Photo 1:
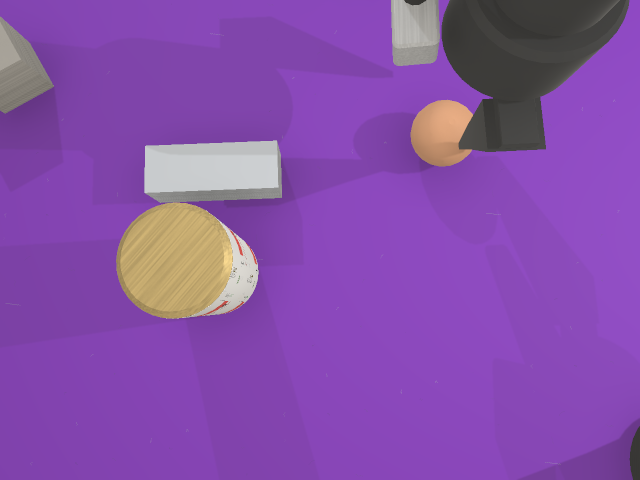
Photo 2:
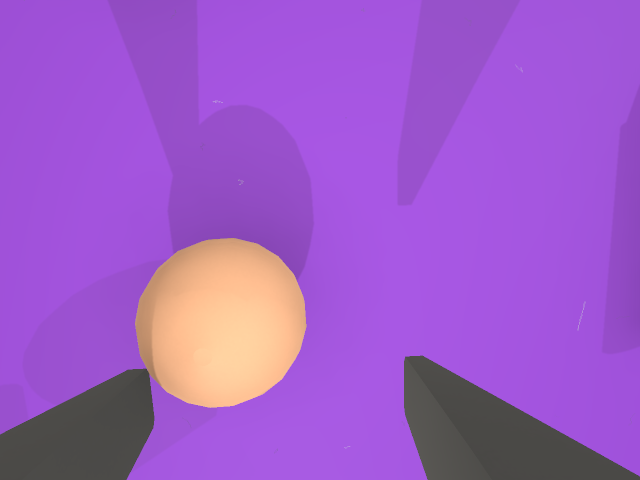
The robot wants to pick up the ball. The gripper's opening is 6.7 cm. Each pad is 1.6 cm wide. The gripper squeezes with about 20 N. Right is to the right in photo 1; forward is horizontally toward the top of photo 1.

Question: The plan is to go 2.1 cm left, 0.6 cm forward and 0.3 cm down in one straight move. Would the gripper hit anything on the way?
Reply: Yes.
